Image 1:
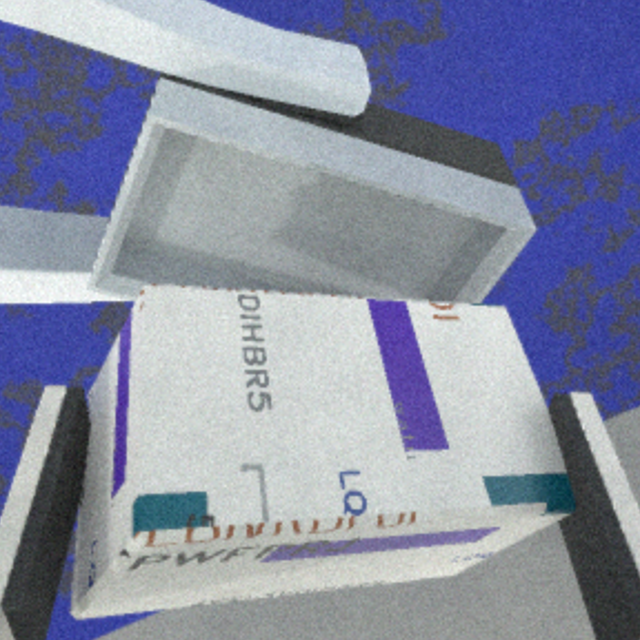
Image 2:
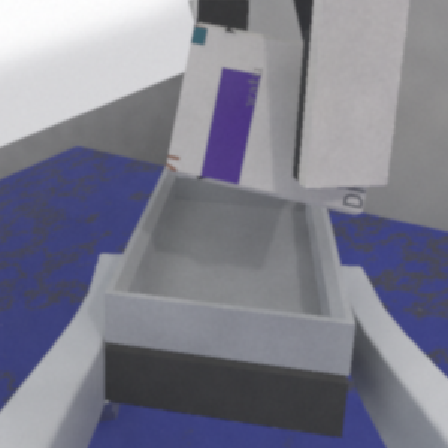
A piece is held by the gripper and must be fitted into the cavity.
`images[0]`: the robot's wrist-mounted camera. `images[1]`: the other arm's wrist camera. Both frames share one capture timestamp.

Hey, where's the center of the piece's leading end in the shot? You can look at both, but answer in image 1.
(298, 345)
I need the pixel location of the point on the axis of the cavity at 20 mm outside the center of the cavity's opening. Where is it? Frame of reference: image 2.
(240, 139)
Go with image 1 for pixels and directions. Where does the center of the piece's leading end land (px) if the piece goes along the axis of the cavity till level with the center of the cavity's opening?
(297, 278)
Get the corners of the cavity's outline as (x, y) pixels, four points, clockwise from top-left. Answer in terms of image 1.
(163, 135), (510, 237), (417, 361), (107, 282)
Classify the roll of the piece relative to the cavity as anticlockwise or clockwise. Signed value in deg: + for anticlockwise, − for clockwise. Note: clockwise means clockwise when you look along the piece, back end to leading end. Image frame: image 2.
-1
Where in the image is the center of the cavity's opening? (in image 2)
(235, 223)
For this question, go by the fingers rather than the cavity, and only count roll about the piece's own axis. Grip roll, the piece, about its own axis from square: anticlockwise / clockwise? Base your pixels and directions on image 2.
Clockwise
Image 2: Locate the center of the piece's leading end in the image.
(259, 170)
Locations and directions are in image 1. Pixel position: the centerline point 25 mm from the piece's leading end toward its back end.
(329, 542)
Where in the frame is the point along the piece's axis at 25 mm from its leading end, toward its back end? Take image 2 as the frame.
(282, 60)
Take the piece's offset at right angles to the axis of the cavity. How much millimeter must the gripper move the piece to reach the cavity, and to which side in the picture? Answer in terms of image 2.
4.6 mm to the left
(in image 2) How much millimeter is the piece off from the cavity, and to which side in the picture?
4.6 mm to the right
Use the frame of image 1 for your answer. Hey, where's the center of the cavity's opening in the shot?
(304, 260)
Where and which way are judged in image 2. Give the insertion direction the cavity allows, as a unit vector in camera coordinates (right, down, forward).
[-0.02, 0.97, 0.24]
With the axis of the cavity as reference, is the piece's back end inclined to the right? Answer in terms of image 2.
Yes
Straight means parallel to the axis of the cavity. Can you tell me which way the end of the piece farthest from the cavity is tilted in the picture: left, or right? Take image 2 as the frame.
Right
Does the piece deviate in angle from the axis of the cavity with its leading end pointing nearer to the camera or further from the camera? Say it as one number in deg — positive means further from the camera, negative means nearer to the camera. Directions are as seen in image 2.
-12
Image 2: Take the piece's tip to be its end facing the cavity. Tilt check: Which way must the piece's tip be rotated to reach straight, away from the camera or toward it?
The tip must be rotated 12° away from the camera.
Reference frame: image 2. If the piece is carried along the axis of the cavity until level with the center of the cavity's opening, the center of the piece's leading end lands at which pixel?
(255, 224)
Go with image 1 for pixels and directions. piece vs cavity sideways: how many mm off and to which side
1.3 mm, left
